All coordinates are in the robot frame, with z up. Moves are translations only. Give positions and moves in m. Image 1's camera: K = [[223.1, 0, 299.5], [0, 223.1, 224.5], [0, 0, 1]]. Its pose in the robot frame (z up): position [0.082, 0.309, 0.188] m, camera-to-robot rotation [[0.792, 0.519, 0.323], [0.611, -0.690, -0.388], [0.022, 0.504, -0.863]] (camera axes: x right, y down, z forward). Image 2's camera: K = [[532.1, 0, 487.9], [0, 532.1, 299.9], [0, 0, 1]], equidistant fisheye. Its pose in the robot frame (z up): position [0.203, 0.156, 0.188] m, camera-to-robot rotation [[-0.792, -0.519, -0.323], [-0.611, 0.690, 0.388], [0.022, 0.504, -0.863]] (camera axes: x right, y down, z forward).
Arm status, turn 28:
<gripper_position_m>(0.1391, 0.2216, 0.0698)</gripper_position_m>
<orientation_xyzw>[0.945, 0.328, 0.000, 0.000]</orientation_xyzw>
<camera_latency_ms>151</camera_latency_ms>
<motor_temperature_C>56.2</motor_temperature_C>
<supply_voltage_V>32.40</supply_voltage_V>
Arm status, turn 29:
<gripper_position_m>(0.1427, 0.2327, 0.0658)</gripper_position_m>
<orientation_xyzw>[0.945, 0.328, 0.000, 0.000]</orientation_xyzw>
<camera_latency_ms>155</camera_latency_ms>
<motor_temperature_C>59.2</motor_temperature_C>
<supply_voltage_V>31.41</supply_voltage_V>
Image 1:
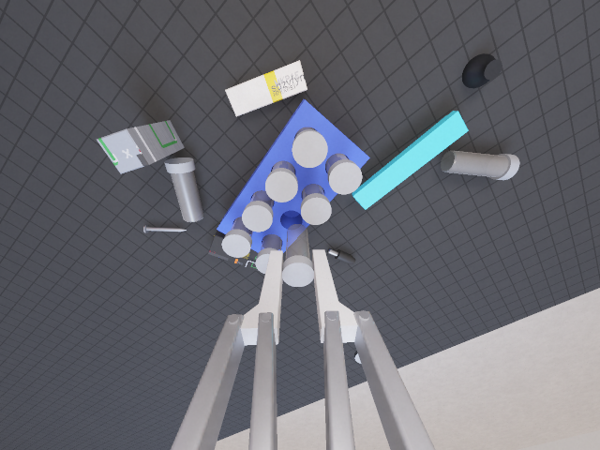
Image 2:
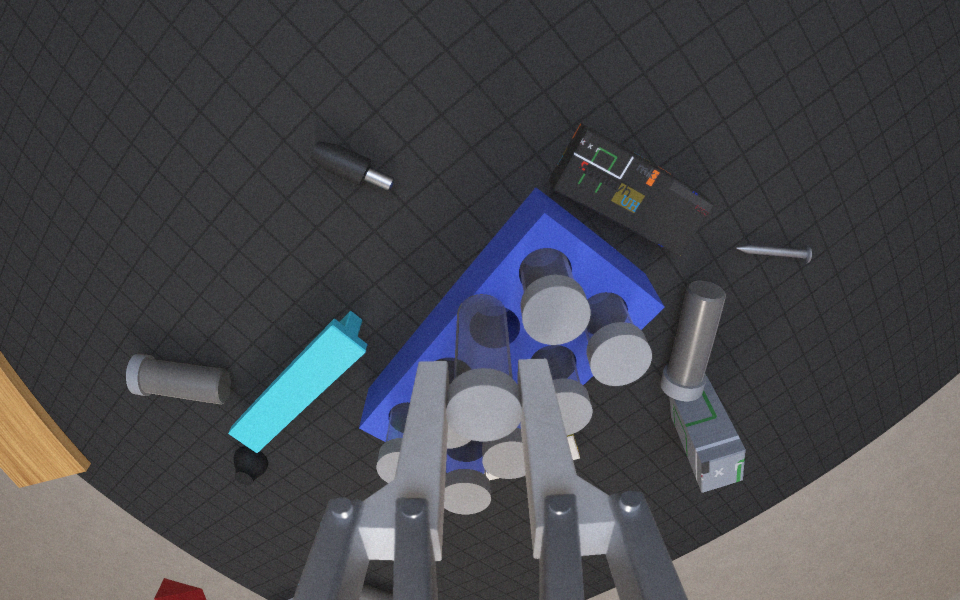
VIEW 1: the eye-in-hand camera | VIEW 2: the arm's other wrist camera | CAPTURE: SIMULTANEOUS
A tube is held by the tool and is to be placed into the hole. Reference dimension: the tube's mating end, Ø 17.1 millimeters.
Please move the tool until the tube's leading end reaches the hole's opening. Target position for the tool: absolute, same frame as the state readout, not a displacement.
(0.1337, 0.2367, 0.0612)
